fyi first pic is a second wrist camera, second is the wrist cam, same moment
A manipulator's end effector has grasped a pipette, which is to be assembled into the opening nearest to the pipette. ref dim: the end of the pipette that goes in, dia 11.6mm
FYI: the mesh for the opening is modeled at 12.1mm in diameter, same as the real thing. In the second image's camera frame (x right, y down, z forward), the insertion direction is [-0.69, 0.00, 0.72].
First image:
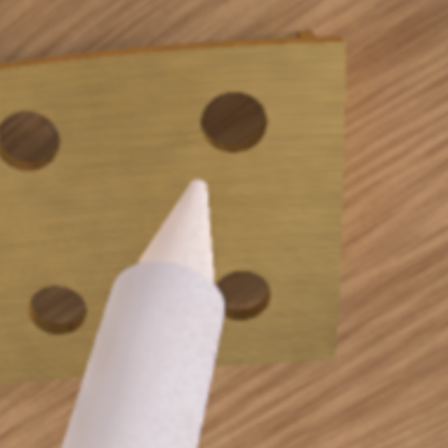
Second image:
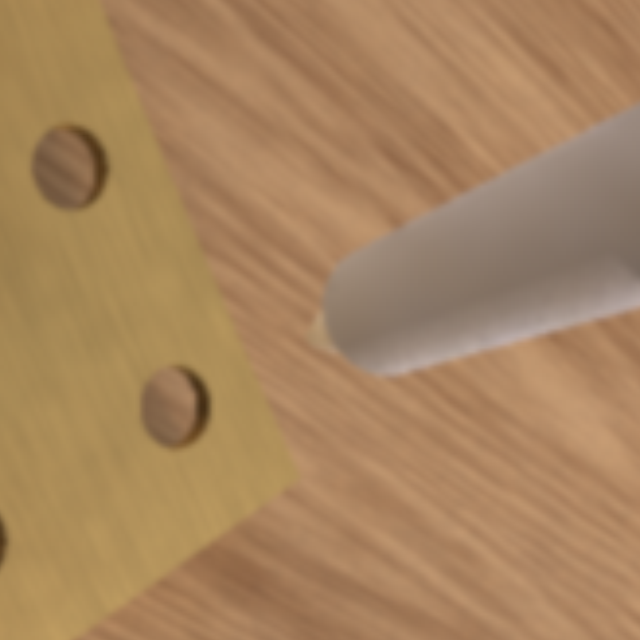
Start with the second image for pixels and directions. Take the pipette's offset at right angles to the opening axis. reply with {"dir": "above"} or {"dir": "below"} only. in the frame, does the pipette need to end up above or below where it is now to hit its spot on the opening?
{"dir": "below"}

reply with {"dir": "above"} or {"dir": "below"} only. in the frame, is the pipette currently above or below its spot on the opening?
{"dir": "above"}

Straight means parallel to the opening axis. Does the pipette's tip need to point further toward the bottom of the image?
No

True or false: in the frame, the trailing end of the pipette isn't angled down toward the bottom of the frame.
True

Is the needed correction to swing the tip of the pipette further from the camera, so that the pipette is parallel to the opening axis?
no

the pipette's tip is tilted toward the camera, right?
no

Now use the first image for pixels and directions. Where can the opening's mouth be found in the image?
(234, 122)

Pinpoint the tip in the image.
(198, 186)

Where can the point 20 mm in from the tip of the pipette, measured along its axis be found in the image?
(173, 282)

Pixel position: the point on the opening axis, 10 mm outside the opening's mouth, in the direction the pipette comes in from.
(239, 142)

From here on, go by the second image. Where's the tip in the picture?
(315, 337)

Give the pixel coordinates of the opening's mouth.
(176, 407)

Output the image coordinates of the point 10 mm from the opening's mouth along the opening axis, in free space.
(212, 408)

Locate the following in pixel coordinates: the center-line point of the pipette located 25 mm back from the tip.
(388, 308)

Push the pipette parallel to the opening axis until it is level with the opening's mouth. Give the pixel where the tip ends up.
(173, 344)

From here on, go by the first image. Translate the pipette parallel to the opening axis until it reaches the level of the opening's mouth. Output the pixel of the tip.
(186, 106)
